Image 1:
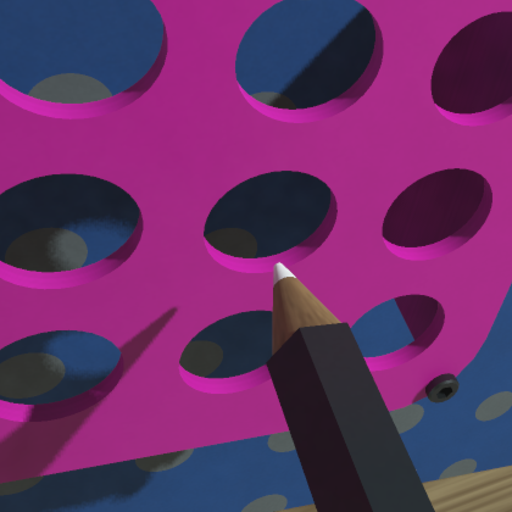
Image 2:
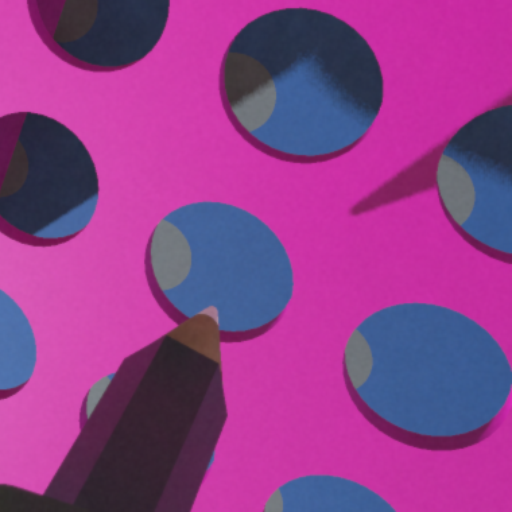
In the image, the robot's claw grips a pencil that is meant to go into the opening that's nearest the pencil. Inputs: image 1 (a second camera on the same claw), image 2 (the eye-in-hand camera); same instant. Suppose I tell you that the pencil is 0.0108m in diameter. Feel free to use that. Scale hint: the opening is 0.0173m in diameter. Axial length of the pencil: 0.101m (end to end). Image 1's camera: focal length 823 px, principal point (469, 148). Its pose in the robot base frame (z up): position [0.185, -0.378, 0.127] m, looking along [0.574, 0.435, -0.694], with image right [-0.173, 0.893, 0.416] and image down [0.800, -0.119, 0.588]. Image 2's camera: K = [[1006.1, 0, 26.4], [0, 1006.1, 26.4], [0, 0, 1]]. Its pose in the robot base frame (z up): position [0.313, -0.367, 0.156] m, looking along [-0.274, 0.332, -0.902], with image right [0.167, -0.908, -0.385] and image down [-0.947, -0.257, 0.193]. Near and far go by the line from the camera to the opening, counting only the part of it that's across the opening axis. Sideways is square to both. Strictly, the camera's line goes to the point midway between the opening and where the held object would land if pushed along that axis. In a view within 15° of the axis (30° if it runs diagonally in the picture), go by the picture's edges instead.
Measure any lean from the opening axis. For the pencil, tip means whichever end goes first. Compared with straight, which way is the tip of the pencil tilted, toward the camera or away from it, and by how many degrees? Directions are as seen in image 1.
Away from the camera, 2.3°
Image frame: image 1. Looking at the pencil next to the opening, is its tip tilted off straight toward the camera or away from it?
Its tip is tilted off away from the camera.
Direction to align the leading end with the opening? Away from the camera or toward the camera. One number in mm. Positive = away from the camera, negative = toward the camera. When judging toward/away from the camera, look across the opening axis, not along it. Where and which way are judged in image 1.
0.7
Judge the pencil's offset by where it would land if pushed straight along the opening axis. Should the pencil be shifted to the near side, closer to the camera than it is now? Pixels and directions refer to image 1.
No
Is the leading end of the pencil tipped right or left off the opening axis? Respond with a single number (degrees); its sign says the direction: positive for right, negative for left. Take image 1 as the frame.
-1.2
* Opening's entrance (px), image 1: (272, 223)
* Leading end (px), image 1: (278, 266)
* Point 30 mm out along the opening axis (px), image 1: (345, 412)
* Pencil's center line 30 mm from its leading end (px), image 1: (361, 471)
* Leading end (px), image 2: (212, 310)
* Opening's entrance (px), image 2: (216, 272)
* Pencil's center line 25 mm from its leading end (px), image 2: (143, 450)
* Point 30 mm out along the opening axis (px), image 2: (144, 412)
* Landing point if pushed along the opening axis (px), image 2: (227, 279)
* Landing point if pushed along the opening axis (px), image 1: (262, 223)
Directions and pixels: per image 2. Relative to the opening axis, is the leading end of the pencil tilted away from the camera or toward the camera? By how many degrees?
Toward, 2.6 degrees
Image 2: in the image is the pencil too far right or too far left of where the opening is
too far right
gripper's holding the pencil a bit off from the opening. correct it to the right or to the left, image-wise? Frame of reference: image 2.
to the left
